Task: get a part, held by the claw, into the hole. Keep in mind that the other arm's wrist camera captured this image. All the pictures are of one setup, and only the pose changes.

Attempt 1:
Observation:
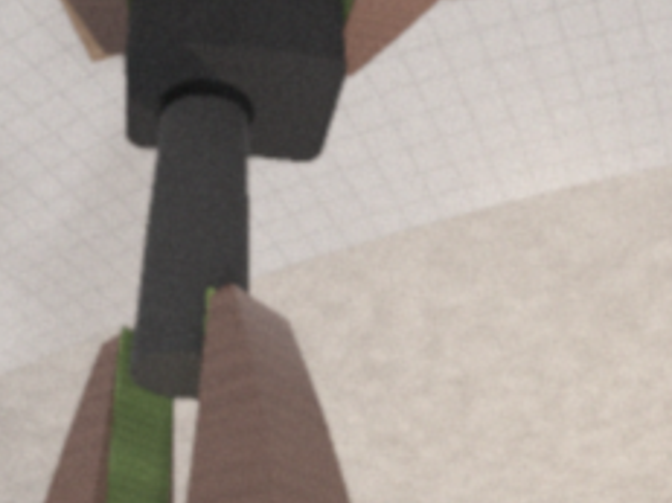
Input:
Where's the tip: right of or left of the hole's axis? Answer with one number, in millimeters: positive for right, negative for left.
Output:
0.0
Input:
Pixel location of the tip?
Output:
(204, 123)
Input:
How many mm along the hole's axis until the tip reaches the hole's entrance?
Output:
2.7 mm

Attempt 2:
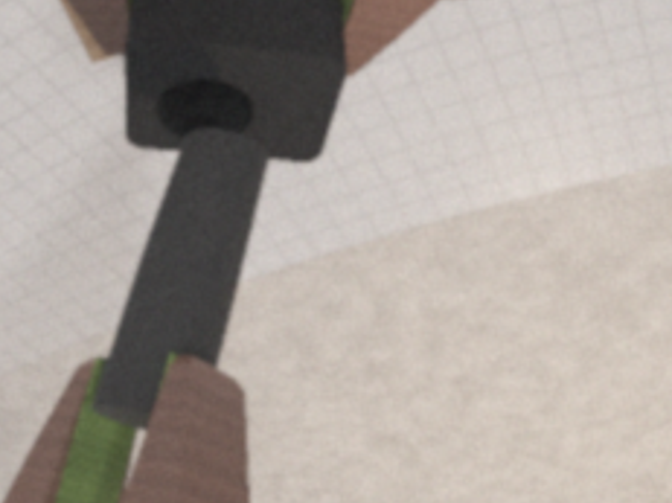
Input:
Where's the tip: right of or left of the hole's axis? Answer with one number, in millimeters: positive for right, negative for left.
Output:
3.6
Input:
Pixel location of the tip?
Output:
(226, 151)
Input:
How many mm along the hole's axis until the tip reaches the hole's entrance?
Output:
7.8 mm

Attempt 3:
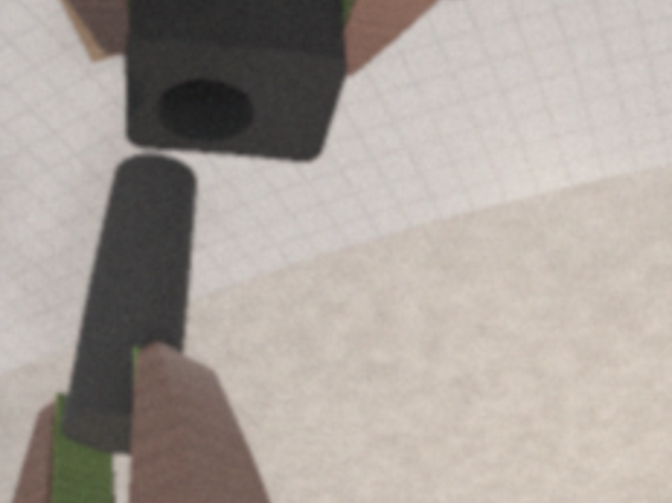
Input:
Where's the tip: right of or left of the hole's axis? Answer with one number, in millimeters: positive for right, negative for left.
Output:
-7.0
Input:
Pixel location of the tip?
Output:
(155, 179)
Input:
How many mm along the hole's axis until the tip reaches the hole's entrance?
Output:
9.4 mm

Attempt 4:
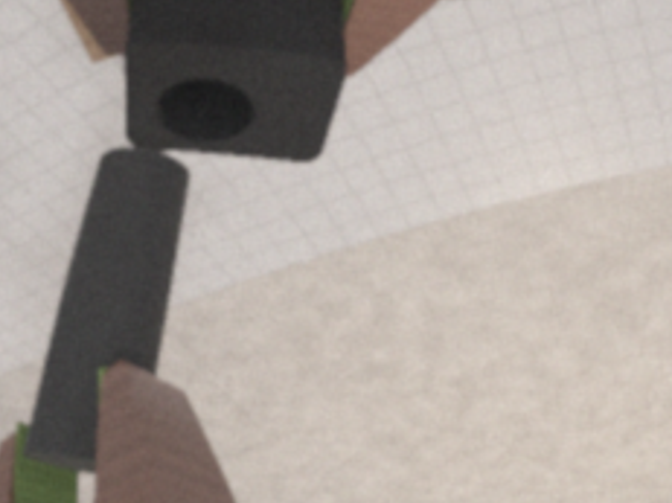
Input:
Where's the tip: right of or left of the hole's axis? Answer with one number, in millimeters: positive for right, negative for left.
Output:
-8.4
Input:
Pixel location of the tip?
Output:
(144, 169)
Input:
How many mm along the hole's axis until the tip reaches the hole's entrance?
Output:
15.7 mm

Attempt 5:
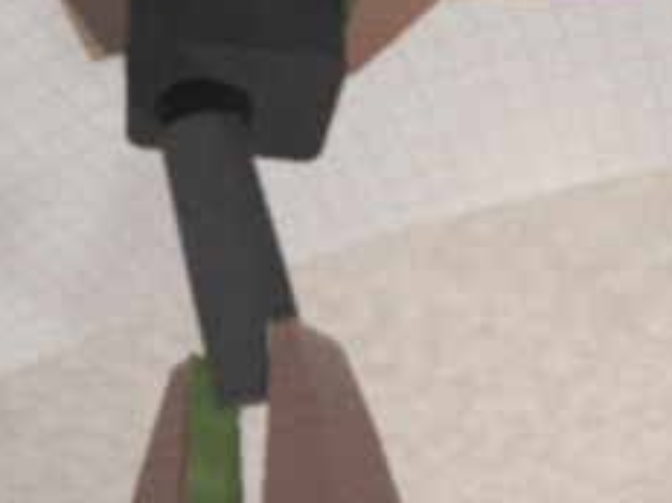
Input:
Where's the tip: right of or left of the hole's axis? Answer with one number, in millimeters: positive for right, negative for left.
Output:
-0.6
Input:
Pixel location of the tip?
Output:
(200, 130)
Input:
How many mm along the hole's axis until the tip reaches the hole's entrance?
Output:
2.9 mm

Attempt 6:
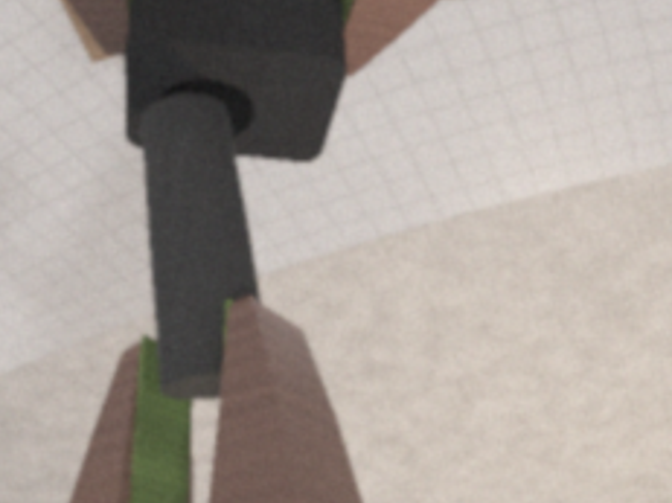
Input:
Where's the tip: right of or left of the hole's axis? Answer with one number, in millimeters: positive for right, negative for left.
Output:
-3.2
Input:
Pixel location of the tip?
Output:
(184, 116)
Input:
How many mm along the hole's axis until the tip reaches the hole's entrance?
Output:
2.0 mm
